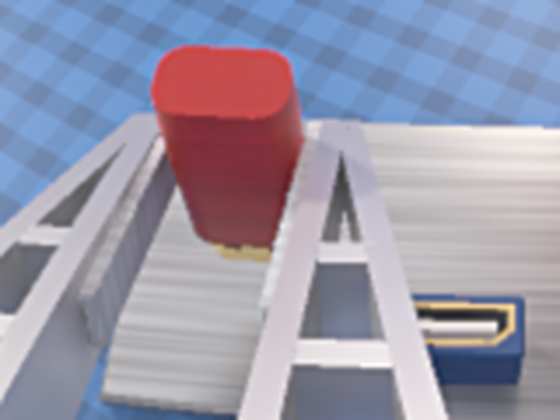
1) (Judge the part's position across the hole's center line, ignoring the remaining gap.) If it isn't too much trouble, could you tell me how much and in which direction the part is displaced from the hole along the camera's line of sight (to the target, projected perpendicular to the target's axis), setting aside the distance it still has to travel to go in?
14 mm away from the camera
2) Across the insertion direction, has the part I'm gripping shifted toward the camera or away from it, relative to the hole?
It has shifted away from the camera.
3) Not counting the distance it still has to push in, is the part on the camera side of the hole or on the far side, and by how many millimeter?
On the far side, 14 mm.
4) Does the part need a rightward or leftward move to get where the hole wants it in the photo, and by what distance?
Rightward, 25 mm
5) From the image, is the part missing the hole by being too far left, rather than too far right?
Yes
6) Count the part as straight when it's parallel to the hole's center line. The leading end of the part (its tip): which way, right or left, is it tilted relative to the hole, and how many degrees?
Left, 1.9°
